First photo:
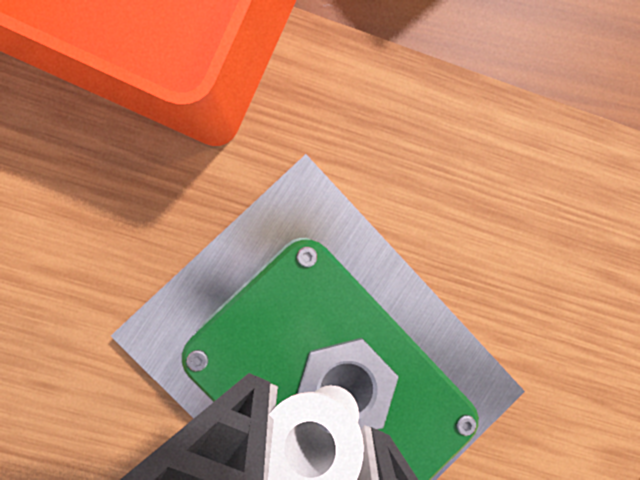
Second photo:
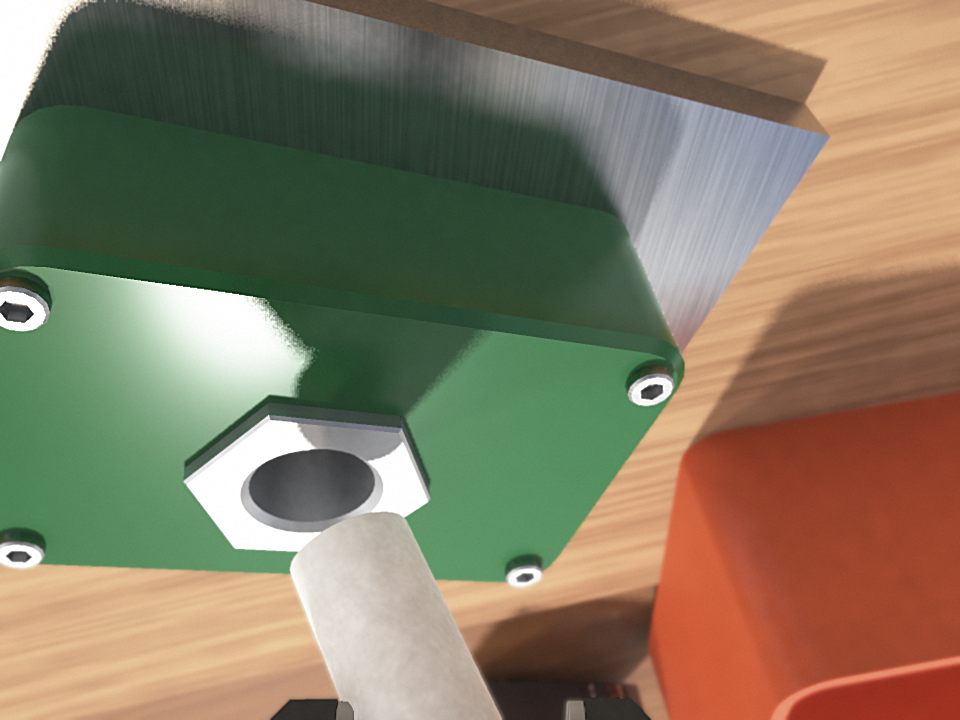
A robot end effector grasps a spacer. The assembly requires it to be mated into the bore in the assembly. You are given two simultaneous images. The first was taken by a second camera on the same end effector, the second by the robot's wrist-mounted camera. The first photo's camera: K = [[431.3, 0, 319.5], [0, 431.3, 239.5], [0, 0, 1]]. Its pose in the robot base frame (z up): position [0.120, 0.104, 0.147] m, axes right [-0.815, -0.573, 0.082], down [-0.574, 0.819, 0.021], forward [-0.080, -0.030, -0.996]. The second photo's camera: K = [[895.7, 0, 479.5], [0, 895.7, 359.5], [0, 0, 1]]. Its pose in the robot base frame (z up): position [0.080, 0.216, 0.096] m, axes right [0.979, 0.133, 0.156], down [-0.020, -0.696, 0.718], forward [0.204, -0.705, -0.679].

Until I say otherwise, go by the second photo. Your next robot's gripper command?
Swing the spacer's back end 18° left and 5° toward the camera, pivoting on its leading end. Shift the spacer 3.7 mm left and 4.1 mm away from the camera. Then slide it straight in.
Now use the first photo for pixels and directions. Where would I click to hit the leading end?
(331, 413)
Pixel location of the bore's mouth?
(347, 391)
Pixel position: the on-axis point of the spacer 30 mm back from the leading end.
(313, 443)
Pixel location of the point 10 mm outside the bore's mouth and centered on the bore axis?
(353, 406)
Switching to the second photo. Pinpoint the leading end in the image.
(350, 548)
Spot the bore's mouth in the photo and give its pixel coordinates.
(313, 493)
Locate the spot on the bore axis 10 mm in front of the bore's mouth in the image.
(315, 569)
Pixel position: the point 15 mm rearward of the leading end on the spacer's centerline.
(407, 679)
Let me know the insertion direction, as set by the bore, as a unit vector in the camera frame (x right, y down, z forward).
[-0.16, -0.72, 0.68]
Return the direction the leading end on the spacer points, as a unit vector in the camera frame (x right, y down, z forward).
[-0.44, -0.73, 0.53]
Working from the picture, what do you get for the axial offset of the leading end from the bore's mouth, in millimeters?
10.3 mm
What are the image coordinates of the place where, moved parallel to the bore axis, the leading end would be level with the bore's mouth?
(345, 469)
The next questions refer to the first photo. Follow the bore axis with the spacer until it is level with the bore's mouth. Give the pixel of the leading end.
(327, 397)
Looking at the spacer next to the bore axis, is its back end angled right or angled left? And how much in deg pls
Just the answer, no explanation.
Left, 7°
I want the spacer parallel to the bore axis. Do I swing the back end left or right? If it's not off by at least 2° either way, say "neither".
Right
